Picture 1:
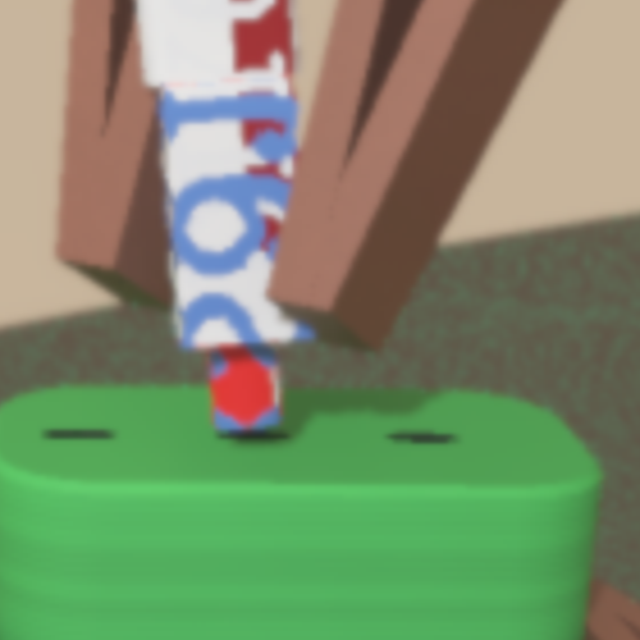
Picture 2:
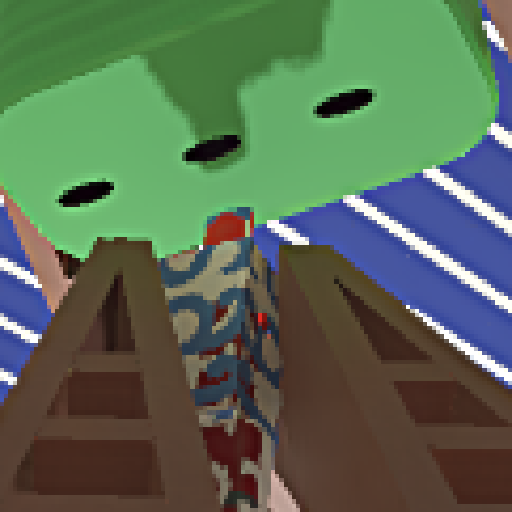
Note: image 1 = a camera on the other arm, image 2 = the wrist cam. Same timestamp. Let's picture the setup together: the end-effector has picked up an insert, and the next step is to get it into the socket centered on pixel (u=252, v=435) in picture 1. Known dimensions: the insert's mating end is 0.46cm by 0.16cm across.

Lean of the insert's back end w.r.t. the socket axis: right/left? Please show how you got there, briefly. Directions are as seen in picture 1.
Tip at (247, 424)
20 mm back along its center line: (226, 131)
If it were straight, that would be at (257, 131)
The difference has a component of 31.1 px left
At about 15.5 px/mm, that's 31.1 / 15.5 = 2.0 mm
Its back end leans asin(2.0 / 20) = 6° that way, so its tip points right
So: left
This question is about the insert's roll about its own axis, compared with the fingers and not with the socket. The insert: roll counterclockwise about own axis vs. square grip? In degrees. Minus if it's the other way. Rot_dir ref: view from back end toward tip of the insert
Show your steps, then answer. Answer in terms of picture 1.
Across its tip, its midline runs from (214, 427) to (280, 422)
Square in the fingers, that would run from (218, 422) to (277, 427)
So it's rolled about 32° counterclockwise
So: 32
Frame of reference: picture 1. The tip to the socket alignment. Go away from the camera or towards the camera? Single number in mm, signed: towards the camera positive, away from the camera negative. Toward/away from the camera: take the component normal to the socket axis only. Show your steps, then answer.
Picture 1: tip at (247, 424), socket at (252, 435)
Picture 2: tip at (230, 216), socket at (212, 149)
Let g be the gap along the axis, d the offset away from picture 1's camera, and s the offset to the right in picture 1
s ≈ -0.4 mm
In picture 1 it looks 0.7 mm out along the axis: 0.95 g + 0.3 d = 0.7
In picture 2 it looks 5.8 mm out along the axis: 0.7 g - 0.68 d - 0.21 s = 5.8
Solving: g = 2.6 mm, d = -5.8 mm
So: -5.8
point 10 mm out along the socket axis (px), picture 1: (257, 298)
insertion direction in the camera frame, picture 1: [0.00, 0.91, 0.41]
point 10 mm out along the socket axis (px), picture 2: (214, 236)
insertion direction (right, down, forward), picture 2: [0.07, -0.77, 0.63]
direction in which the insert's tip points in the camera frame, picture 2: [0.16, -0.79, 0.59]
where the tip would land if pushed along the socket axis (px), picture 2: (229, 195)
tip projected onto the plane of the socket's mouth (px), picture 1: (246, 460)
